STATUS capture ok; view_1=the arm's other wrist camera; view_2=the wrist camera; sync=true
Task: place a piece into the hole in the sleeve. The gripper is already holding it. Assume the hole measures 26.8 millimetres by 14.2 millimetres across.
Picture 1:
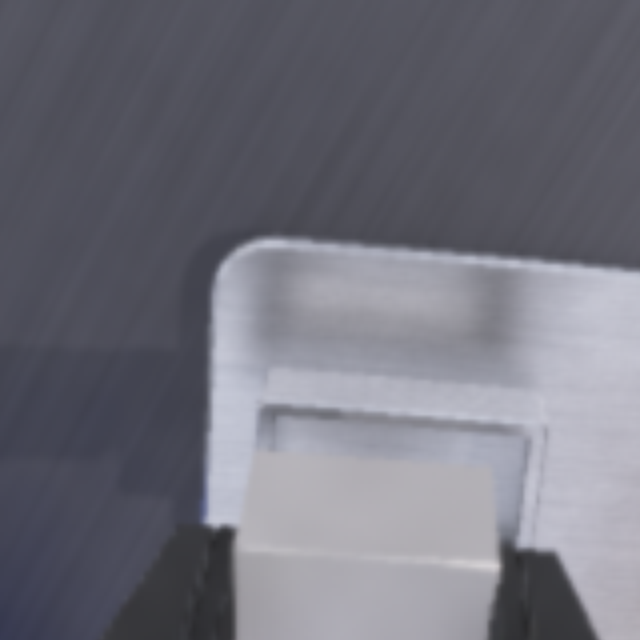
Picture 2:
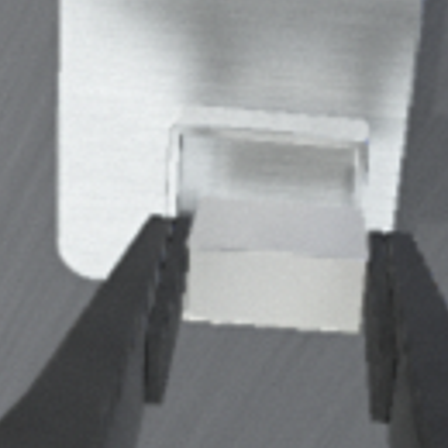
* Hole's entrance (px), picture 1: (396, 488)
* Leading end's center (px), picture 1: (369, 504)
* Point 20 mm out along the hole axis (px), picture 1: (393, 573)
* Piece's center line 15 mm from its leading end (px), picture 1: (364, 578)
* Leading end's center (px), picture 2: (279, 236)
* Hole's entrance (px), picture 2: (265, 186)
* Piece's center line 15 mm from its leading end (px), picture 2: (276, 274)
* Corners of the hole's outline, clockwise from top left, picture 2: (179, 134), (359, 149), (349, 237), (175, 221)
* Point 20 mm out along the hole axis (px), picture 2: (259, 237)
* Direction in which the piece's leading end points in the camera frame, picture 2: [0.07, -0.36, 0.93]
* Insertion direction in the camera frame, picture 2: [0.07, -0.40, 0.91]
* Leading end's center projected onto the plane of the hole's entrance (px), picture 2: (281, 206)
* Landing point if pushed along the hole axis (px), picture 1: (372, 459)

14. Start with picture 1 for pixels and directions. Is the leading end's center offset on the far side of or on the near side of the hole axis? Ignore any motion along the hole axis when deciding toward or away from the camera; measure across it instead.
Near side

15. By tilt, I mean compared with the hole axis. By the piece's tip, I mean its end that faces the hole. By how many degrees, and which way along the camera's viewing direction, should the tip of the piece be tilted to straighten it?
3° away from the camera

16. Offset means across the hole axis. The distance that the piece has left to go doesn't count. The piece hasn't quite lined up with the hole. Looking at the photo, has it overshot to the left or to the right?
It has overshot to the left.

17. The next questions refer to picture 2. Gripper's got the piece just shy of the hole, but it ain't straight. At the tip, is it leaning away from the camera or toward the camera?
Away

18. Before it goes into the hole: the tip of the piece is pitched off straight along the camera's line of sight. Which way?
Away from the lens
